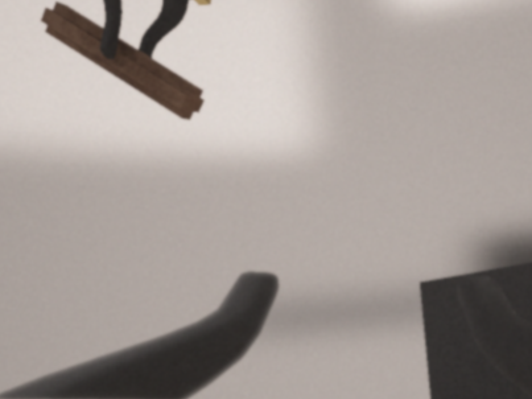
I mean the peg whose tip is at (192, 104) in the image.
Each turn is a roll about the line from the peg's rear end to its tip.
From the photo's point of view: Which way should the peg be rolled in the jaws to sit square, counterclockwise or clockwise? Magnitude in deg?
clockwise, 16 degrees
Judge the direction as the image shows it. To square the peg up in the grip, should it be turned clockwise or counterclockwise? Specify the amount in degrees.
clockwise, 16 degrees
